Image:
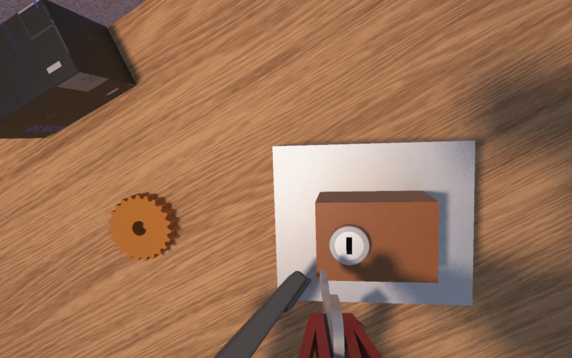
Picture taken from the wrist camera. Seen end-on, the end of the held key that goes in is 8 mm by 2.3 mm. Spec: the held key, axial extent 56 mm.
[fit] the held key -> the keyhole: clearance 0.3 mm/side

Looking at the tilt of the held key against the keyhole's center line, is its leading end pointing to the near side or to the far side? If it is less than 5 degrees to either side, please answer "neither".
near side

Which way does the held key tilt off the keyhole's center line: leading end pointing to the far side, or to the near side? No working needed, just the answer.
near side

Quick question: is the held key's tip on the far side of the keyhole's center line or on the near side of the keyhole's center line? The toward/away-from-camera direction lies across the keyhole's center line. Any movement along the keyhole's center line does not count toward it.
far side

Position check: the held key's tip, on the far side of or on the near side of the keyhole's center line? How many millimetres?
7 mm to the far side

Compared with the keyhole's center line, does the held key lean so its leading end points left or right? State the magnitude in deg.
9 degrees left

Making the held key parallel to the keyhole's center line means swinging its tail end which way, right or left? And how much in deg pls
9 degrees left

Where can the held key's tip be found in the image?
(322, 274)

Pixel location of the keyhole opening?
(349, 245)

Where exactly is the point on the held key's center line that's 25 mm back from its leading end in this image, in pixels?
(328, 307)

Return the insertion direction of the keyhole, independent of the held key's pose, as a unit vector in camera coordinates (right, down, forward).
[0.15, -0.11, 0.98]

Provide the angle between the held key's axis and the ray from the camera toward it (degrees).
29

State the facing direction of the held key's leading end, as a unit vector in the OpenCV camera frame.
[0.00, -0.26, 0.96]
